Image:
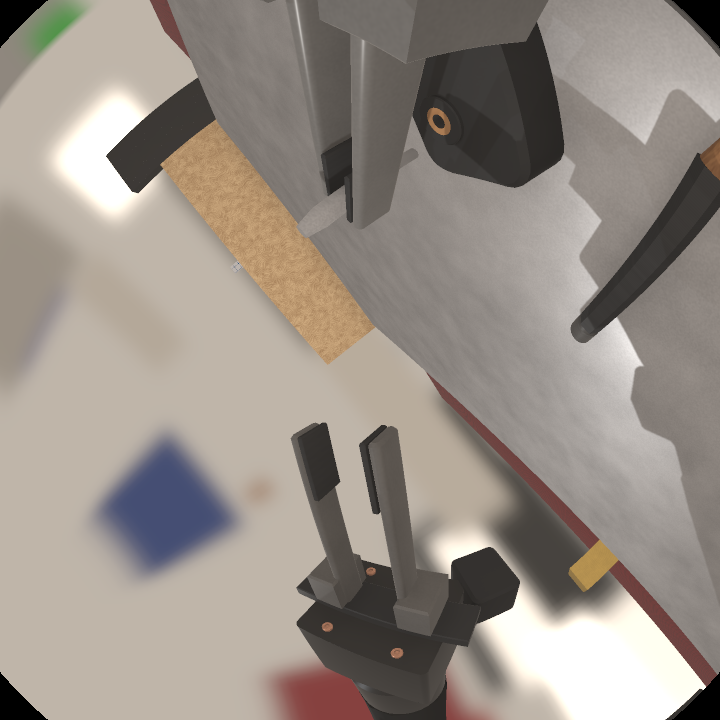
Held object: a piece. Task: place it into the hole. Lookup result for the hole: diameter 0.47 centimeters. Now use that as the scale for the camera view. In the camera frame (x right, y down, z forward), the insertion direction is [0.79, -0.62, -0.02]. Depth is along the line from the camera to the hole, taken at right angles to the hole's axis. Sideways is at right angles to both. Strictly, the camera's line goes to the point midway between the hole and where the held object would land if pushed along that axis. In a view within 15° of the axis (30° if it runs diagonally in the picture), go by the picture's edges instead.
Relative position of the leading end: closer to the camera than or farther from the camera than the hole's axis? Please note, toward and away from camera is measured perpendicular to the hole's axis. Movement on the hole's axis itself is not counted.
Farther

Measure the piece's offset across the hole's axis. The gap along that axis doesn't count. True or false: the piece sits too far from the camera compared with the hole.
True

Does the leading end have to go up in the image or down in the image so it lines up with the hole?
Up

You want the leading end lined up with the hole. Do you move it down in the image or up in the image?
Up

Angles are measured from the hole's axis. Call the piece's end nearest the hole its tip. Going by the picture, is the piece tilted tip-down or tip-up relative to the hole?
tip-up

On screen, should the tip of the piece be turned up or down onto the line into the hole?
down

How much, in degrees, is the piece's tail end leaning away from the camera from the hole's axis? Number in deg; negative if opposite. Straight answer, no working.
-5

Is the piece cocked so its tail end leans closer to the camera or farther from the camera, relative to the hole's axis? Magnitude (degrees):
5 degrees closer

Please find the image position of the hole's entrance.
(438, 121)

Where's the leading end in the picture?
(415, 152)

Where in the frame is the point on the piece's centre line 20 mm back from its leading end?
(371, 179)

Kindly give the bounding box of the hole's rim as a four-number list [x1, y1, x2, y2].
[432, 114, 444, 128]

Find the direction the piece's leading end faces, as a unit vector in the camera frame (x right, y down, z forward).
[0.74, -0.67, 0.04]

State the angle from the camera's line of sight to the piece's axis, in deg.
54

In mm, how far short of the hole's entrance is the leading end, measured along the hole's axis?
0.3 mm

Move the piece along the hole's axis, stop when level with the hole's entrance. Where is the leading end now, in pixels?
(415, 152)
